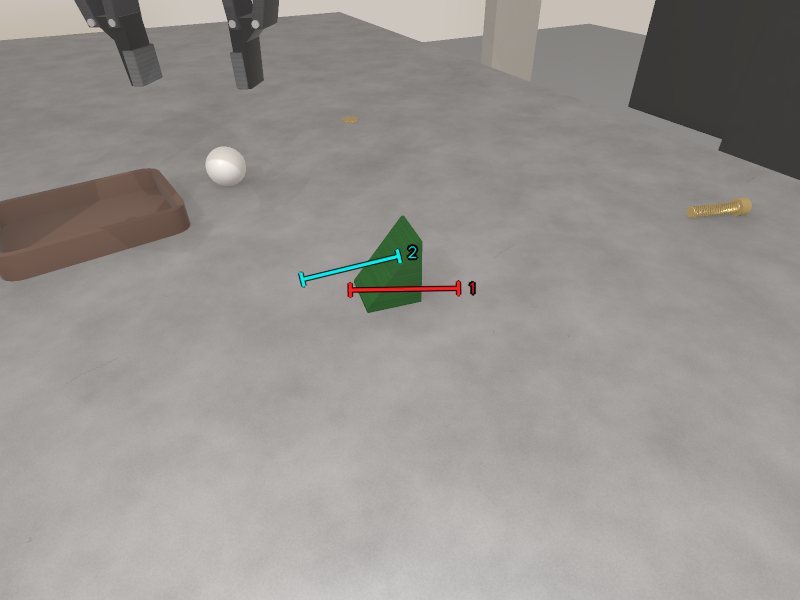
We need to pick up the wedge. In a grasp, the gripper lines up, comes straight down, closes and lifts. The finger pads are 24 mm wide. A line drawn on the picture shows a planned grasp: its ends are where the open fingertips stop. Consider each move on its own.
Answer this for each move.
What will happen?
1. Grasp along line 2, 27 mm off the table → A finger hits the wedge on the way in.
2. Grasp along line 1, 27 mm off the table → The fingers miss it, and close on air.
